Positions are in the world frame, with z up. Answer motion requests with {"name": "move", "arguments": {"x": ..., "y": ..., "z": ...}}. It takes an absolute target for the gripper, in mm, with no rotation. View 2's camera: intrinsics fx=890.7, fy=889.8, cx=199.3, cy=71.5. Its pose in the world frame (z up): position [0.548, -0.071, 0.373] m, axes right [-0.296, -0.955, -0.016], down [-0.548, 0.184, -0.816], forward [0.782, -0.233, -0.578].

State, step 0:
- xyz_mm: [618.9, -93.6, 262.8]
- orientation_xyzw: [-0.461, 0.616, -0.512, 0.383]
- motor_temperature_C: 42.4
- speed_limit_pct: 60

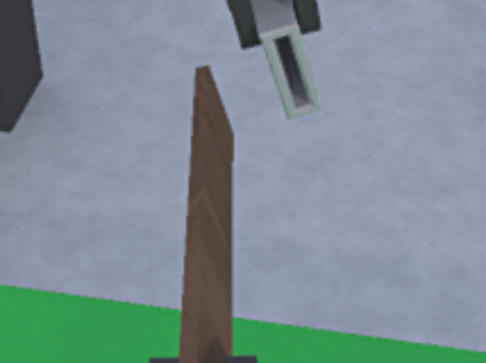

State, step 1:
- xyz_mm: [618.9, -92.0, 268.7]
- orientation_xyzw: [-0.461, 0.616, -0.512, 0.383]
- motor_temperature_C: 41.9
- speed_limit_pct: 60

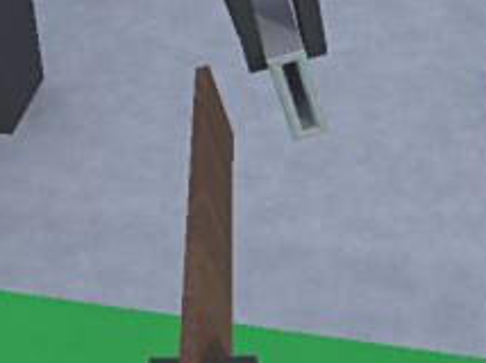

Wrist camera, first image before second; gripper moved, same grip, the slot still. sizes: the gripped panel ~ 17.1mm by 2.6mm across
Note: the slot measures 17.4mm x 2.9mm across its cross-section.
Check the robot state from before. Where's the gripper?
[618.9, -92.0, 268.7]
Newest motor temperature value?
41.9 C
